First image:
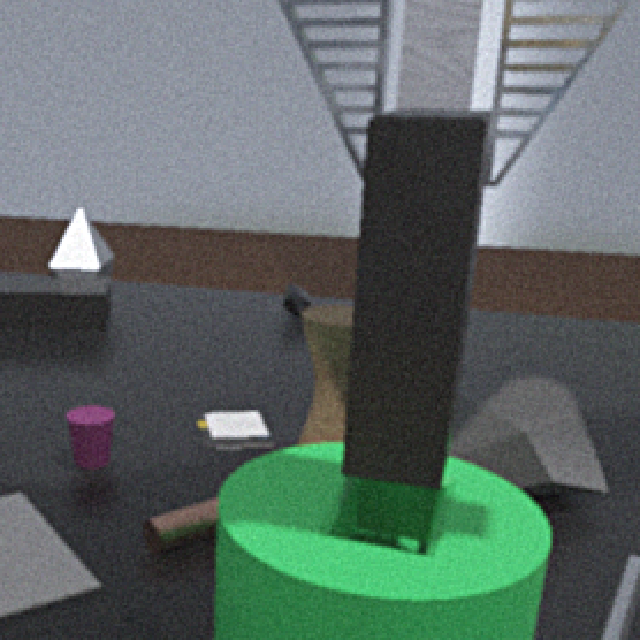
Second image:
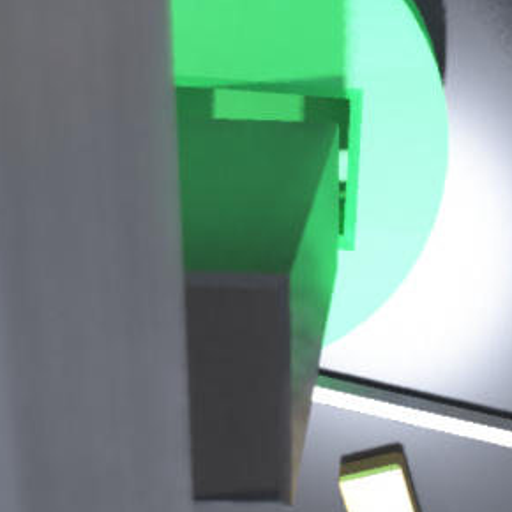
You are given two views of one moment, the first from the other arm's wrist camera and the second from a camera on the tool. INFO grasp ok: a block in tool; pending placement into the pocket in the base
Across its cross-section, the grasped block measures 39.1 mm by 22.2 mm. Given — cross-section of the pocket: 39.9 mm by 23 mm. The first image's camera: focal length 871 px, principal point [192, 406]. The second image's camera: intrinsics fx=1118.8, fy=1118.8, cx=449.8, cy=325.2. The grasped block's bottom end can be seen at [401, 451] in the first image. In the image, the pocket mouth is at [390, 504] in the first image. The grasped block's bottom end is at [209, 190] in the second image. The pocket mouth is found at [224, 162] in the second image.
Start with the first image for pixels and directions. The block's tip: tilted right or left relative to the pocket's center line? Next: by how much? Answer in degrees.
0°

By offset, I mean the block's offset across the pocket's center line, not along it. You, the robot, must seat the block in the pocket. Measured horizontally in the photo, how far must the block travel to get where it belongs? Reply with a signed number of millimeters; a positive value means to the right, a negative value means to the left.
-1.2 mm

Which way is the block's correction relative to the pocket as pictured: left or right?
Left

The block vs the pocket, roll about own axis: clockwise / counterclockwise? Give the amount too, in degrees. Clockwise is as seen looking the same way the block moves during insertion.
2° counterclockwise

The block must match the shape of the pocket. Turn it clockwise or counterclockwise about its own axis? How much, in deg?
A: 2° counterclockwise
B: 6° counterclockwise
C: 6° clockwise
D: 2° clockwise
D
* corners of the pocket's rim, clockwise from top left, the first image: [361, 464], [448, 479], [426, 551], [325, 531]
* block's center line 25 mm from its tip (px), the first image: [411, 352]
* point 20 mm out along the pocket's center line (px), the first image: [398, 429]
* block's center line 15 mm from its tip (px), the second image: [191, 214]
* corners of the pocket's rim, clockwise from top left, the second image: [97, 81], [350, 100], [343, 238], [101, 222]
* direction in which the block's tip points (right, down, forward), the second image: [-0.04, -0.34, 0.94]
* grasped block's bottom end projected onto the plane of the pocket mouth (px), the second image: [224, 169]
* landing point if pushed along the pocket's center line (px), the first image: [395, 504]

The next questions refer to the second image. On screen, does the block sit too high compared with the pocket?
No

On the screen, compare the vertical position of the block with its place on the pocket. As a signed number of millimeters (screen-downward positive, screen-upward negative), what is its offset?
+1.2 mm
